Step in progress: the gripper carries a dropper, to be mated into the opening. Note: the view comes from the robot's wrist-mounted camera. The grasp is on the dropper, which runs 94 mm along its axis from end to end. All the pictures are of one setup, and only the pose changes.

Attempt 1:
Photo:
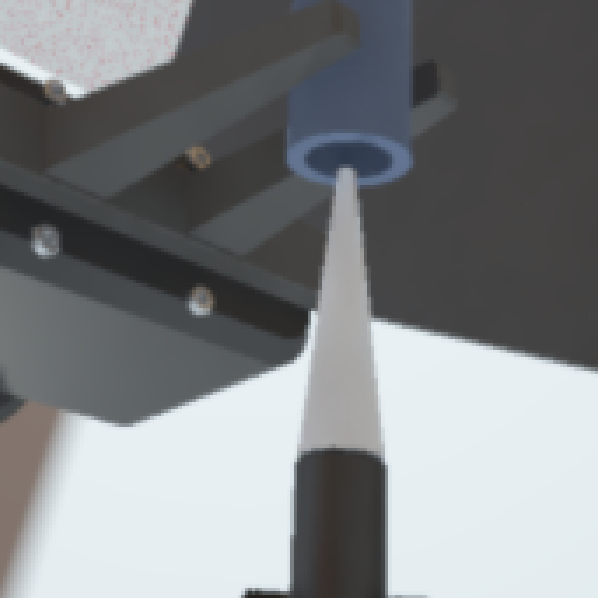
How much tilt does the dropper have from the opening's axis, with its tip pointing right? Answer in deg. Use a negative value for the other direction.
0

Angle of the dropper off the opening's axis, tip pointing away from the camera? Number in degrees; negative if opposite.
0
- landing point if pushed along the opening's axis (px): (346, 160)
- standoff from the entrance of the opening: 1.8 mm

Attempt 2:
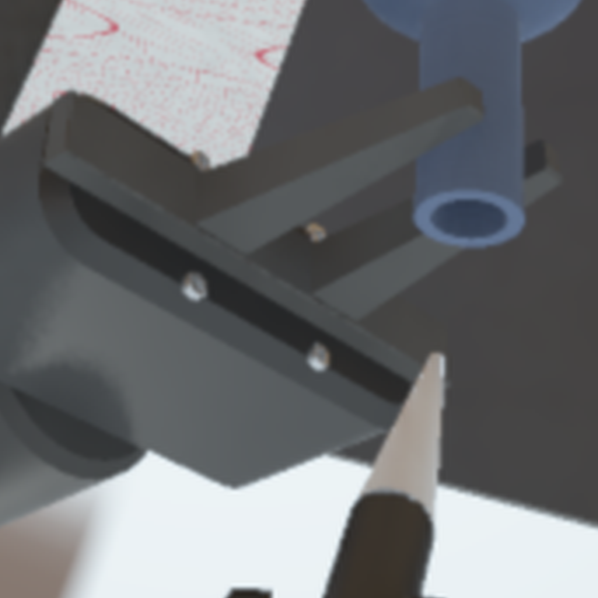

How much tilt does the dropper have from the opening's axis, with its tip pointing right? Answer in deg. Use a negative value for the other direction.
7

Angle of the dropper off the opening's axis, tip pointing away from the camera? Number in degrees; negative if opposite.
31
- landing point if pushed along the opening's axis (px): (439, 241)
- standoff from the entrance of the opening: 22.1 mm

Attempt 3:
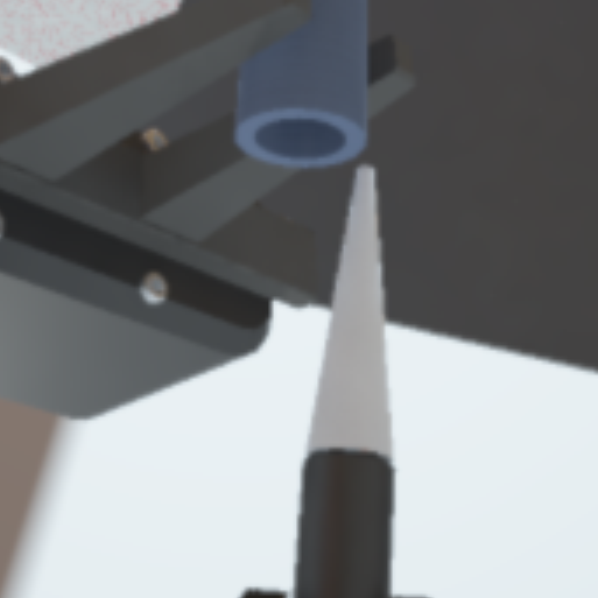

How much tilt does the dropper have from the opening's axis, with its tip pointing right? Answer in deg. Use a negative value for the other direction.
2

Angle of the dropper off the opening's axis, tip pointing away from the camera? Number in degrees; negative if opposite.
-1
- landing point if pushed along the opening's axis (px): (365, 168)
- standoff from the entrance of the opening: 0.2 mm

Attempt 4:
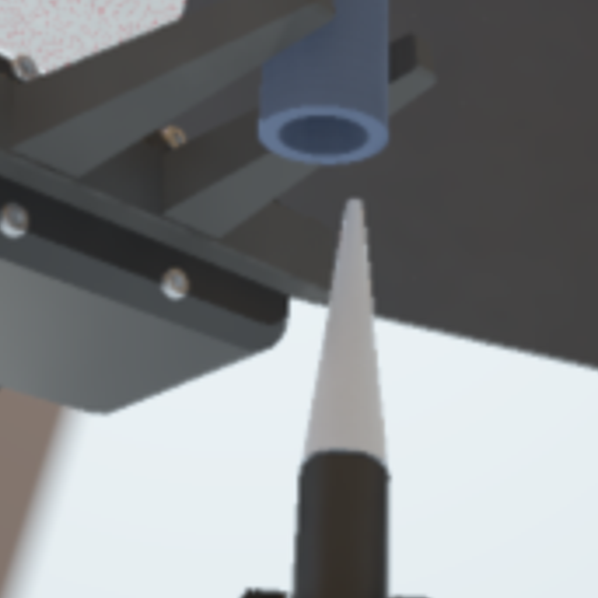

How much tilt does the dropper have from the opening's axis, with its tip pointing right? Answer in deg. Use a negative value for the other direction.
1

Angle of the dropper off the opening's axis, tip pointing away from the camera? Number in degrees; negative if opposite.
9
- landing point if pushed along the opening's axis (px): (354, 188)
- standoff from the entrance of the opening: 2.5 mm

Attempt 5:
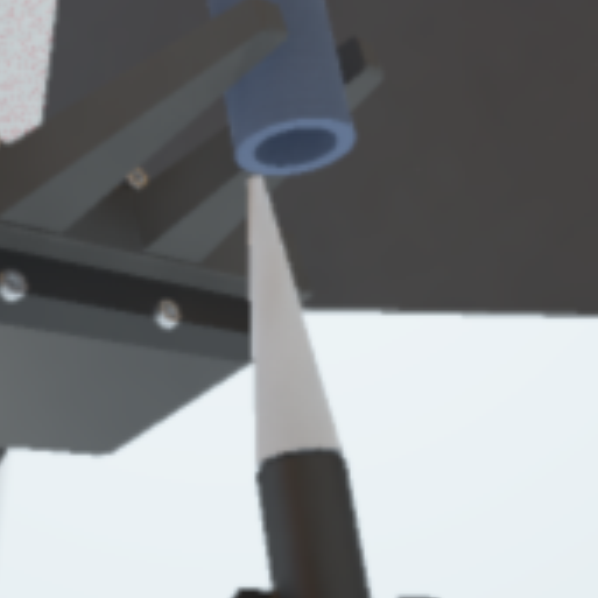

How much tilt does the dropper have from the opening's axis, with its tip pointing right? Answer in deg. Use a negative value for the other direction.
1

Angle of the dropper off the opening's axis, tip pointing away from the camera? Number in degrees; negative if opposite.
1
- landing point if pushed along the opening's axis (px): (248, 146)
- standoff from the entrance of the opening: 5.6 mm

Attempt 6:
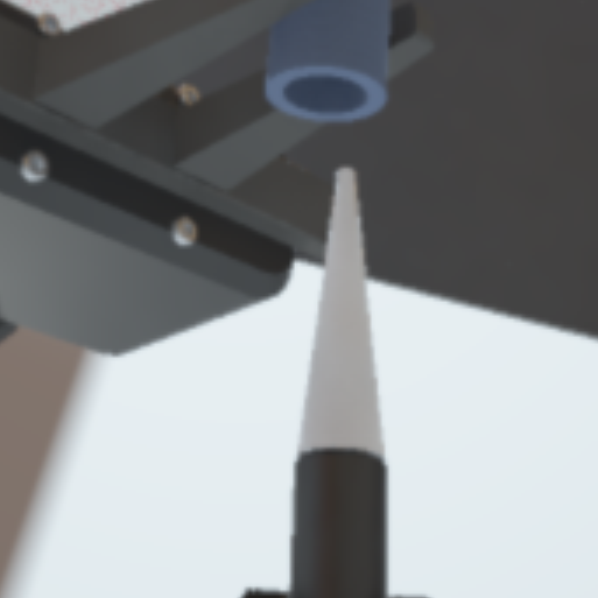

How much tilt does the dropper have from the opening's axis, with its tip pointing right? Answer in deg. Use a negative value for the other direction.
-2

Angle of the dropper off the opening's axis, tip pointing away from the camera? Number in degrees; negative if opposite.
1
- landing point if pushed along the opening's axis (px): (350, 91)
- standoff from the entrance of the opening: 13.2 mm

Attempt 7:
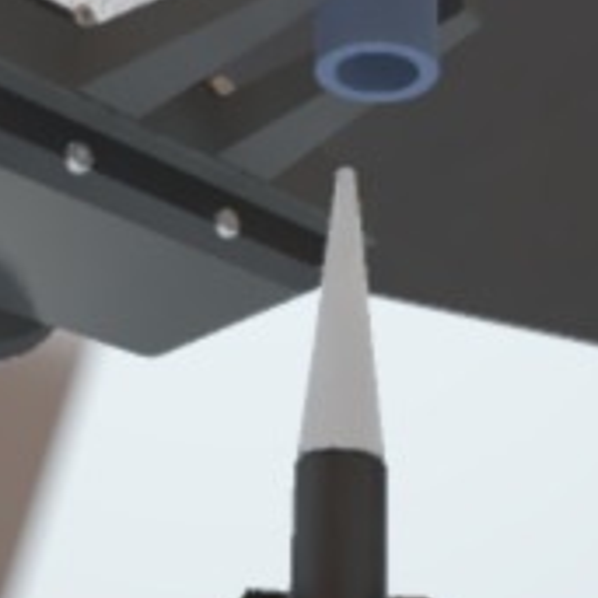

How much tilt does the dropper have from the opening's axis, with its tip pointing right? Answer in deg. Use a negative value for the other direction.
0

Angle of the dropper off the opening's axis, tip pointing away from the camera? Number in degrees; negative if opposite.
0
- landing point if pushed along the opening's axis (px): (348, 78)
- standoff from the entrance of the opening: 15.5 mm

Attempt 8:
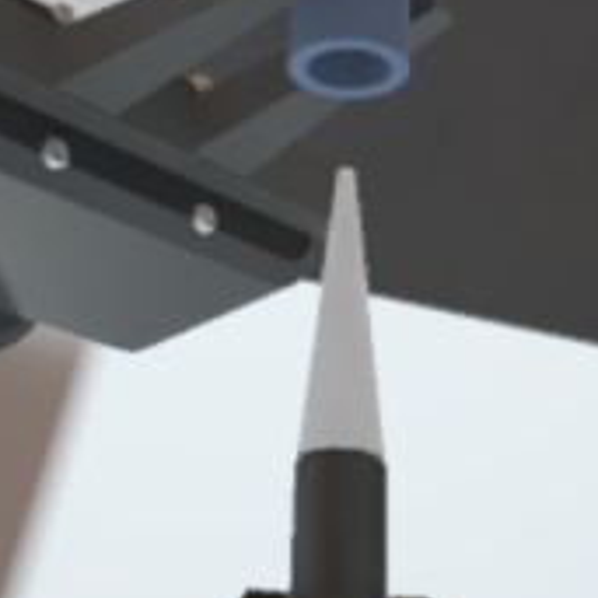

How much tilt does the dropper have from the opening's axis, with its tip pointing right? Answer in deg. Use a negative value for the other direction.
0

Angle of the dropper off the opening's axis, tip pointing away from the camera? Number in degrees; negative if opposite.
0
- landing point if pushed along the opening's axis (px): (348, 69)
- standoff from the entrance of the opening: 17.0 mm
